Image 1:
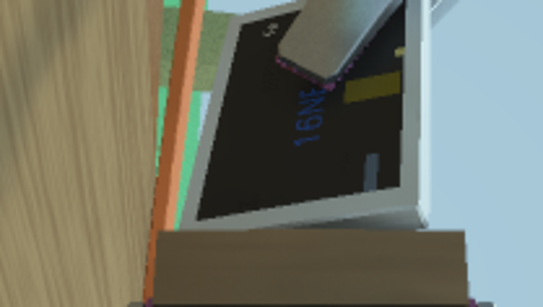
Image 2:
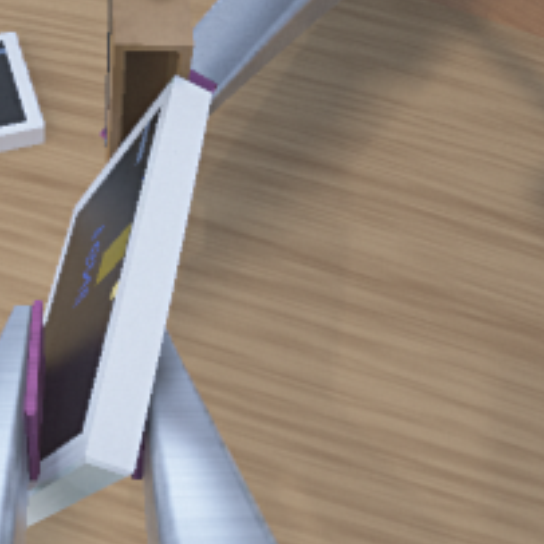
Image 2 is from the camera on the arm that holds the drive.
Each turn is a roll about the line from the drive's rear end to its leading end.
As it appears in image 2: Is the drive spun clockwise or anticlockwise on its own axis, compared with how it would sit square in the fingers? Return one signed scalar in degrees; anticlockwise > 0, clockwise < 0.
-22
